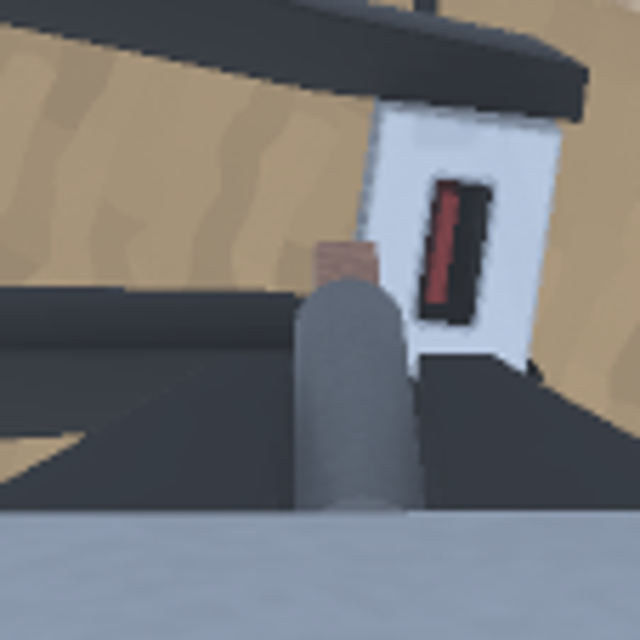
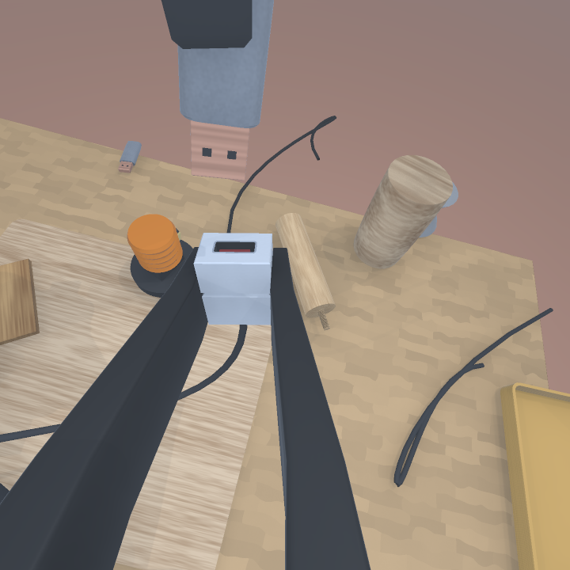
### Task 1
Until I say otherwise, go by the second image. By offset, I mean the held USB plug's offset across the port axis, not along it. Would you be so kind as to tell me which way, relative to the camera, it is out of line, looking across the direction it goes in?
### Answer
Toward the camera

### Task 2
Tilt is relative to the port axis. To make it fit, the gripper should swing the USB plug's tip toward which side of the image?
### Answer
Right

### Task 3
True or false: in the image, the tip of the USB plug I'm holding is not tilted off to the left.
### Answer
False

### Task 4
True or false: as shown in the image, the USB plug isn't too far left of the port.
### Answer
False

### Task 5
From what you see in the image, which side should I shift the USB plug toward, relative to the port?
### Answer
The right

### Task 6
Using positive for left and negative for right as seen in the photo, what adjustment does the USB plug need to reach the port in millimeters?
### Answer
-2 mm

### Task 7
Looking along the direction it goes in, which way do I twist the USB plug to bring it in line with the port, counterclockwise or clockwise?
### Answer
Twist it 9° clockwise.

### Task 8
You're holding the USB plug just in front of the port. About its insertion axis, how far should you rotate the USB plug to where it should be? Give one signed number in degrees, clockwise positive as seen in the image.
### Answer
+9°

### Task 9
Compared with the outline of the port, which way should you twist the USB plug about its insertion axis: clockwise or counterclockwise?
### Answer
Twist it clockwise.
